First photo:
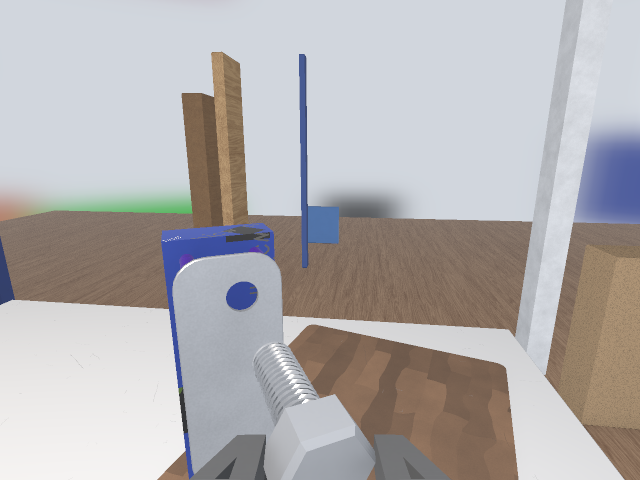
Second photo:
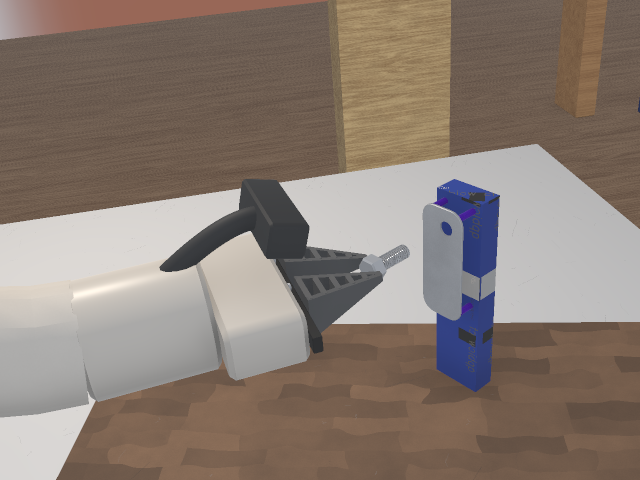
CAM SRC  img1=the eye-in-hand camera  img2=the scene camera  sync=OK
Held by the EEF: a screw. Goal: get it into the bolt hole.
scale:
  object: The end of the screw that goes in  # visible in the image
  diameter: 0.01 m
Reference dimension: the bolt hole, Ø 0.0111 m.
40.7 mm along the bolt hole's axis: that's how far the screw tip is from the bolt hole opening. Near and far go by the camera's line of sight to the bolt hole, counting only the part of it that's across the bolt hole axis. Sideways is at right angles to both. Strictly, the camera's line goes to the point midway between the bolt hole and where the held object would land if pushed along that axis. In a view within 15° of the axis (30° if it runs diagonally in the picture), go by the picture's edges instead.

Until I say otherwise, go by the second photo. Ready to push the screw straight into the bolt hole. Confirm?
Yes. It's lined up and straight, so slide it straight in.
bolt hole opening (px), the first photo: (242, 296)
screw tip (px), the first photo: (271, 359)
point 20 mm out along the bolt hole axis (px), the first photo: (255, 322)
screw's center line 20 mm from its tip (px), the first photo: (299, 415)
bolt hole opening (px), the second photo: (445, 229)
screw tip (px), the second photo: (404, 250)
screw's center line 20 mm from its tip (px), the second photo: (383, 262)
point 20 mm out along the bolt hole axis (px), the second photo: (426, 239)
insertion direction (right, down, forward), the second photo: [0.75, -0.37, 0.54]
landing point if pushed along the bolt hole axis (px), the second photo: (445, 228)
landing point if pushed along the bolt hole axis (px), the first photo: (241, 296)
